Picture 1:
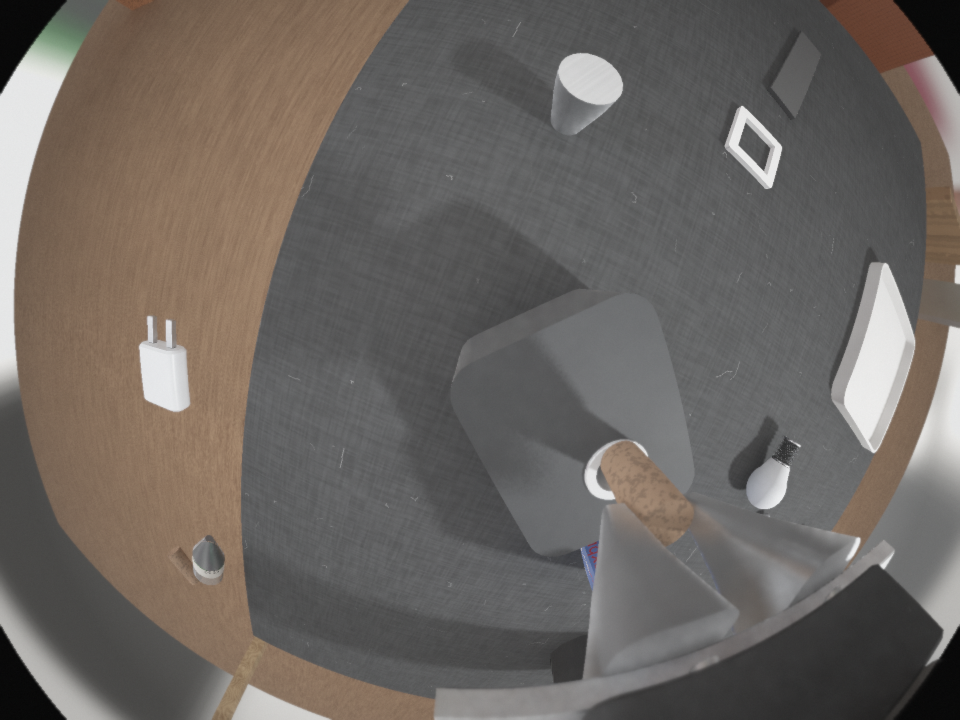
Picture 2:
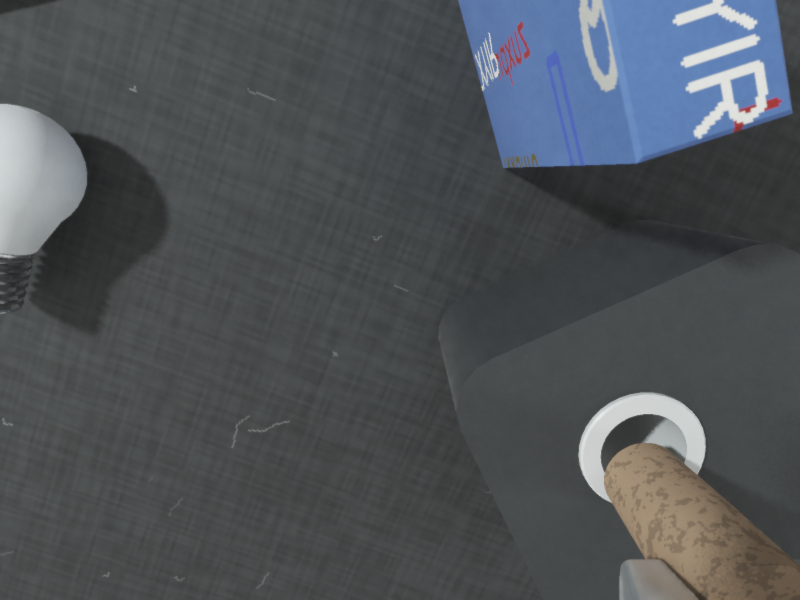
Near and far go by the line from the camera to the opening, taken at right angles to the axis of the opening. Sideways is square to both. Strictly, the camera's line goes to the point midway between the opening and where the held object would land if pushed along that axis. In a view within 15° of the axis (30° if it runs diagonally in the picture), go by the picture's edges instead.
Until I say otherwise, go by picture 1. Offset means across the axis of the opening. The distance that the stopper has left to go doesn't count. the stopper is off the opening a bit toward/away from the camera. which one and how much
toward, 4.2 mm

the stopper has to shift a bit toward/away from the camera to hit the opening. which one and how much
away, 4.2 mm

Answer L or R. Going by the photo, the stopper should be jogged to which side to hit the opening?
L
